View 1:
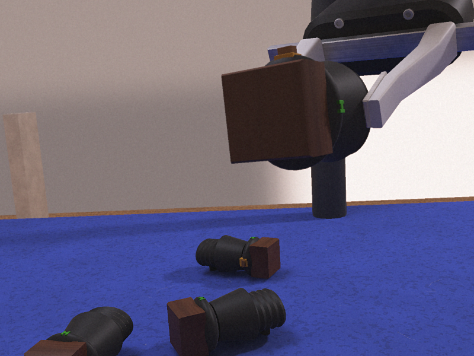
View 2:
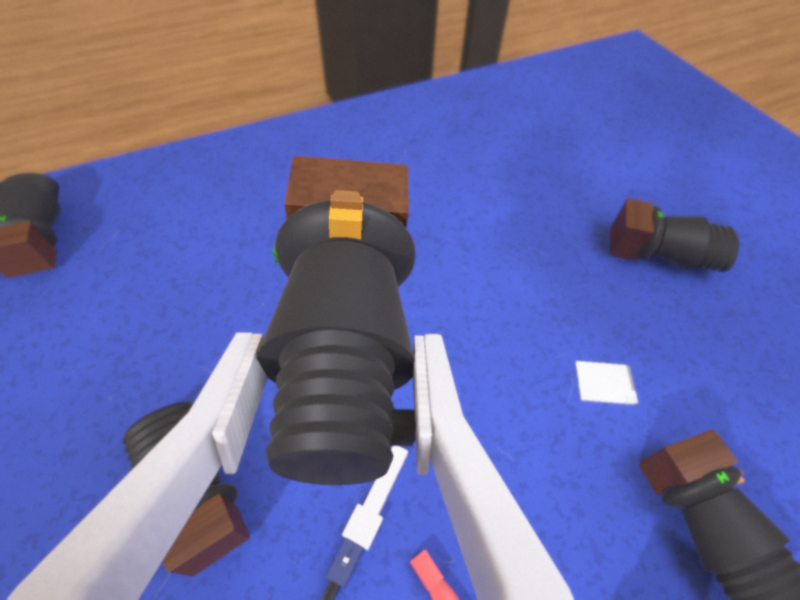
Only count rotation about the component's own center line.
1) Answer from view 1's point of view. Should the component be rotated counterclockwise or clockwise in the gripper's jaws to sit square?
clockwise
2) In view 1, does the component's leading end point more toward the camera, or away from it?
toward
